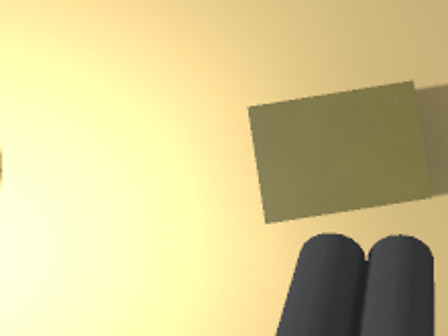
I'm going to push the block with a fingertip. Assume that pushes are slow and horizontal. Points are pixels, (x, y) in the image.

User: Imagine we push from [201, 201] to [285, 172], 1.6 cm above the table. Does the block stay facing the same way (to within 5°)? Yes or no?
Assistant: Yes
